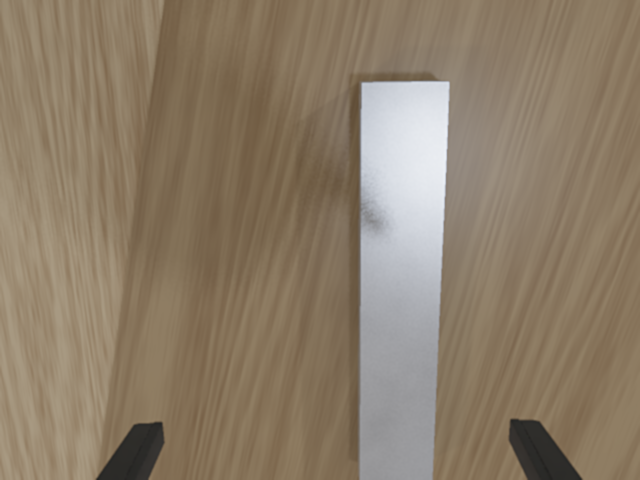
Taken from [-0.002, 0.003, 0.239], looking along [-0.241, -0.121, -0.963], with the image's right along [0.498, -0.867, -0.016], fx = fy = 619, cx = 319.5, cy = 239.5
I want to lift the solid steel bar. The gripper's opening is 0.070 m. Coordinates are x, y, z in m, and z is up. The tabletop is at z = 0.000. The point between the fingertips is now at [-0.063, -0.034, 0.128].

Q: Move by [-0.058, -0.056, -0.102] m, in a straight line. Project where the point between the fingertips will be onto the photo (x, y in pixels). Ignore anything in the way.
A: [380, 458]

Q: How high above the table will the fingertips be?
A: 0.026 m

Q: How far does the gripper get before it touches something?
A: All the way

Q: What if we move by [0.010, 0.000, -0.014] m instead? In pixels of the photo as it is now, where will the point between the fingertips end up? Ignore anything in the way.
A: [358, 359]

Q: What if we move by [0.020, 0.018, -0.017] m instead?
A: [308, 278]

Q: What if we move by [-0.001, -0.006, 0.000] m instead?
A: [360, 445]

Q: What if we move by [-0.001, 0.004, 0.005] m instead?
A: [314, 441]

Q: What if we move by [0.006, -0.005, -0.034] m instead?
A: [362, 344]

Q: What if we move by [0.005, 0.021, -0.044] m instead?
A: [275, 287]
